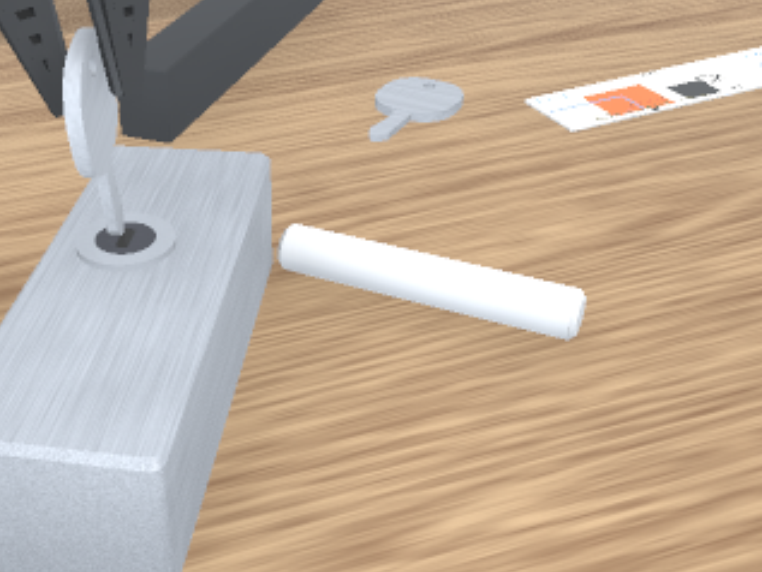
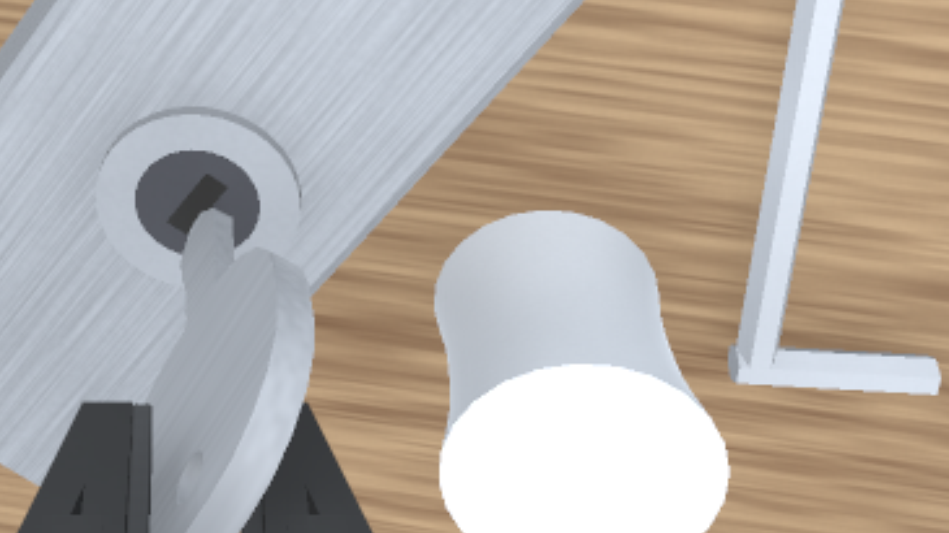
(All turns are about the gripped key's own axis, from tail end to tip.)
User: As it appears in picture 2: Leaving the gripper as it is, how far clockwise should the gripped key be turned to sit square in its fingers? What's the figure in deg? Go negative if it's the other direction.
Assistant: -30

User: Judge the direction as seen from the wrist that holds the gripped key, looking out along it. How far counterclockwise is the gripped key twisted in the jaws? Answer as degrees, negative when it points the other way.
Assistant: -30
